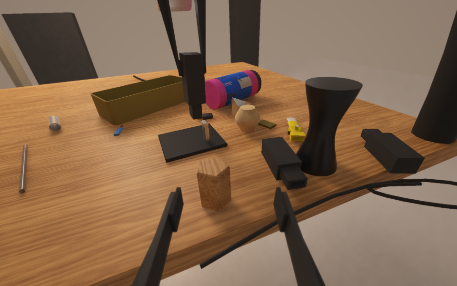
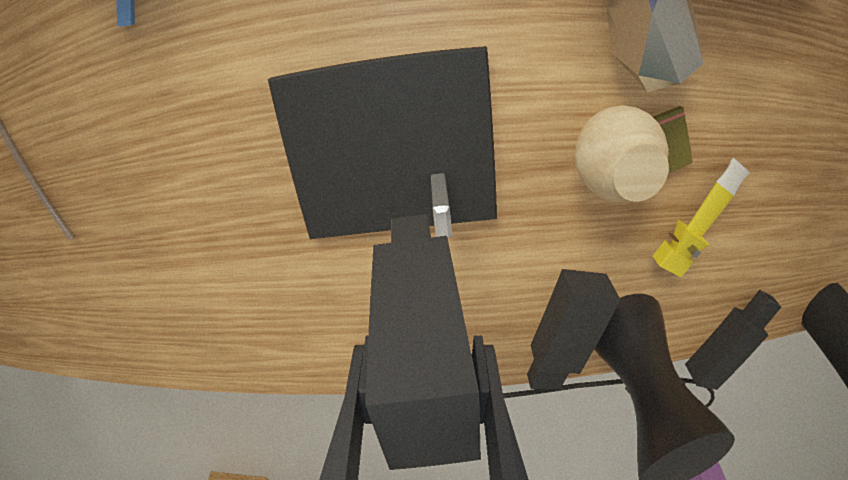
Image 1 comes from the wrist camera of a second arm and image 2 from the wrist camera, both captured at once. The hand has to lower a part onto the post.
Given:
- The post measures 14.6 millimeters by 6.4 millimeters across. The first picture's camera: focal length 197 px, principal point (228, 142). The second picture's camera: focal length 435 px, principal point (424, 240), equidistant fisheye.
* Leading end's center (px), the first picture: (195, 116)
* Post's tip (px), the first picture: (204, 121)
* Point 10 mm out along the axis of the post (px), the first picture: (203, 115)
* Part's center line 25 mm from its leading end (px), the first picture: (194, 99)
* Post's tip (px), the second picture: (442, 224)
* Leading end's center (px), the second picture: (412, 241)
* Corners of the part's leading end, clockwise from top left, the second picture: (390, 218), (427, 213), (433, 262), (399, 267)
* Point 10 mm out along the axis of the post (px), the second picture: (444, 238)
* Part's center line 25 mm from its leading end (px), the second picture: (416, 283)
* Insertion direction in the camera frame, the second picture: [-0.01, -0.54, 0.84]
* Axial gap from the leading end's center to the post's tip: 10.4 mm
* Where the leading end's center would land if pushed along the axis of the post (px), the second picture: (413, 226)
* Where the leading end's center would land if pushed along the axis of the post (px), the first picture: (196, 122)
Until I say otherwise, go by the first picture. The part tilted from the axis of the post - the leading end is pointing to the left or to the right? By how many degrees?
Left, 3°
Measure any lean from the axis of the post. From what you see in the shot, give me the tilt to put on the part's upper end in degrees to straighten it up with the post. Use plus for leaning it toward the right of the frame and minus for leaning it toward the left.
-3°
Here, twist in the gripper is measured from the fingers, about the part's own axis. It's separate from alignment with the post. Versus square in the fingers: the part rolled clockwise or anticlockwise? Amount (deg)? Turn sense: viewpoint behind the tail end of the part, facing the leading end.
Anticlockwise, 6°
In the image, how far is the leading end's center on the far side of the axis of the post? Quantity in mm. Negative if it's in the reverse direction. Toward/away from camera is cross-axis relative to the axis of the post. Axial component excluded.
-2.3
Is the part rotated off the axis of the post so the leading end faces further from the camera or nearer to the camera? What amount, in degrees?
Nearer, 1°
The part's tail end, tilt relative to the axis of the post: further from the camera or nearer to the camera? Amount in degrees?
Further, 1°
